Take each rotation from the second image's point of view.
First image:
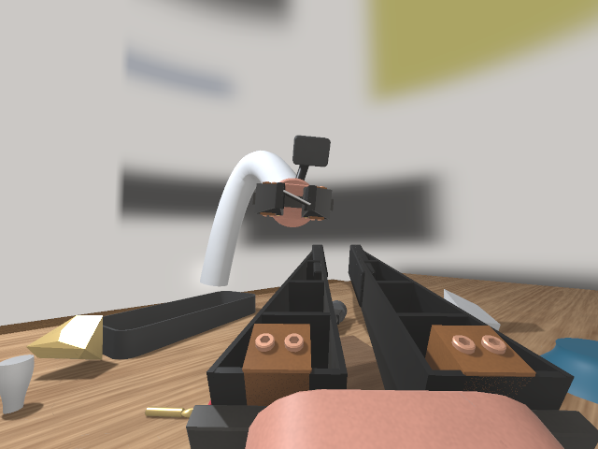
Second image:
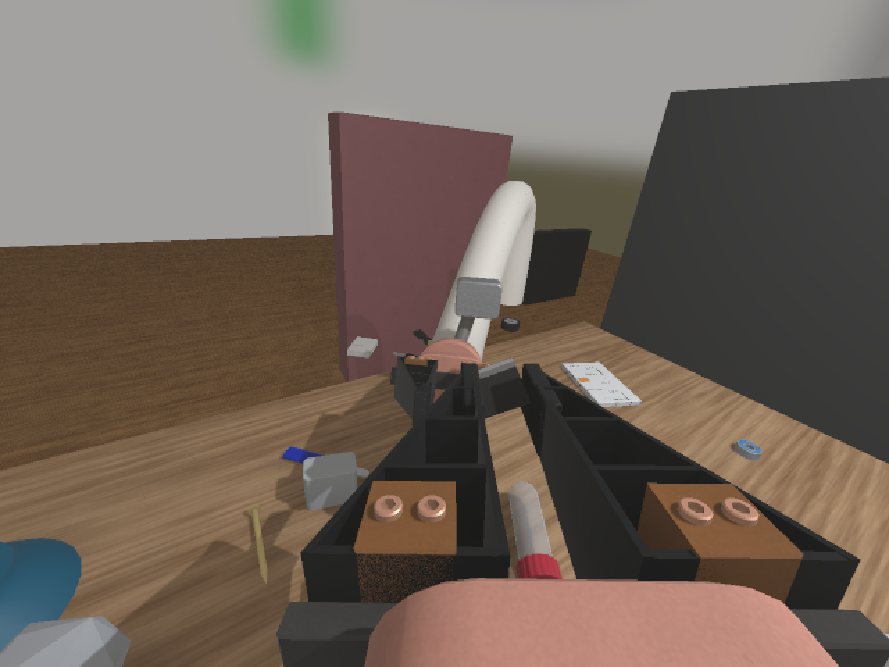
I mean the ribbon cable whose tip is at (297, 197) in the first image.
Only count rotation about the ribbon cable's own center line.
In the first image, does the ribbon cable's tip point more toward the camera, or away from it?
Toward

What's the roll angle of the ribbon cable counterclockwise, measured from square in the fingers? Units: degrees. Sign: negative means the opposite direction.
+22
